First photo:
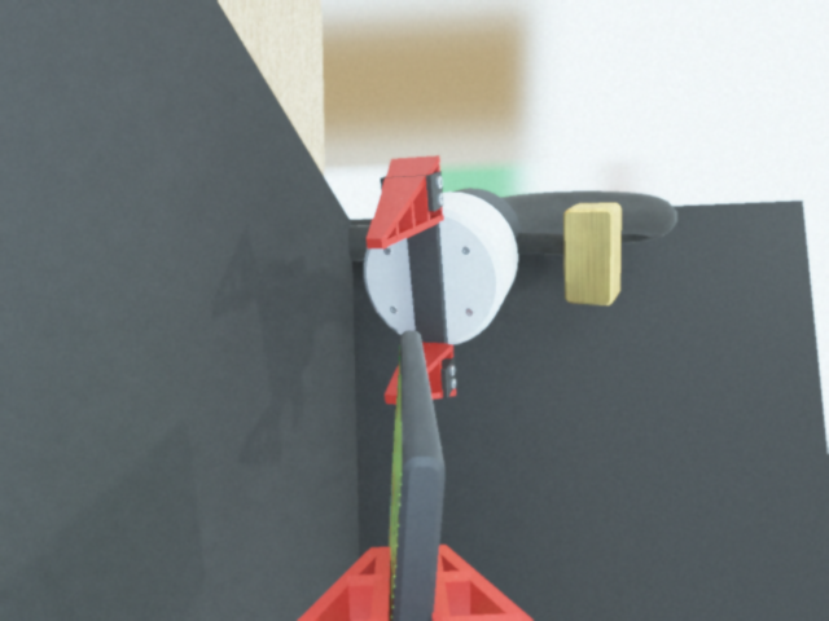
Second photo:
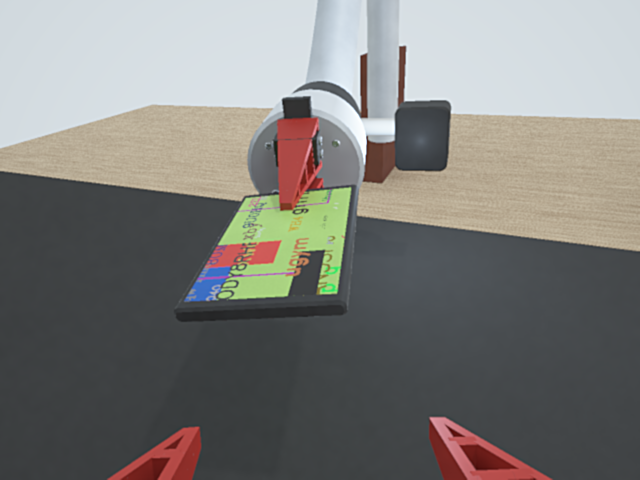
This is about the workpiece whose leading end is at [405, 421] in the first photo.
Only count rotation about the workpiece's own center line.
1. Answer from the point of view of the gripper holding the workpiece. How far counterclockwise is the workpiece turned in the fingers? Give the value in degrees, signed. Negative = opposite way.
-5.1

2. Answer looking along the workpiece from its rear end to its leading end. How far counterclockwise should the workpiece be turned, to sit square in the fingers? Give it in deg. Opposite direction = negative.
5.1

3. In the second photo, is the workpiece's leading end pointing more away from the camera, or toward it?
toward

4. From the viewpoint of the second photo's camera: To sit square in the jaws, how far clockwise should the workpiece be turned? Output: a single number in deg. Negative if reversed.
5.1

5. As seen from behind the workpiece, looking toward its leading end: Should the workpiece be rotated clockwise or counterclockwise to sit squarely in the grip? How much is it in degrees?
counterclockwise, 5.1 degrees
